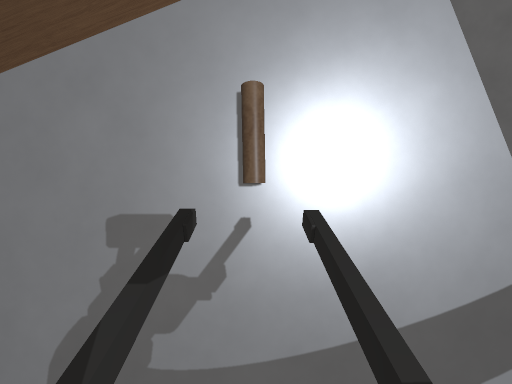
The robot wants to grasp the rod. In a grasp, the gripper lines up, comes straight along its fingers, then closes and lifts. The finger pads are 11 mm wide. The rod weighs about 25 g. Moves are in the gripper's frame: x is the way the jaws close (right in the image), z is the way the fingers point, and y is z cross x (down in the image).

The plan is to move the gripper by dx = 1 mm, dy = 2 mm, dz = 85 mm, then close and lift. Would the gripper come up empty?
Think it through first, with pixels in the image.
Open fingertips: [217, 177] and [284, 179]
Their height above the table: 22 mm
Way in: clear.
The fingers overlap it by 2 mm from their tips.
They meet a corner or a slope.
That's too steep for friction to hold.
Answer: Yes.

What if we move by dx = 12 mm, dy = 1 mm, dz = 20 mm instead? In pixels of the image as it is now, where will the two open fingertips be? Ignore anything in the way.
[221, 204] and [314, 205]

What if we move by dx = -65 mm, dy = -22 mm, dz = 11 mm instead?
[90, 173] and [197, 175]
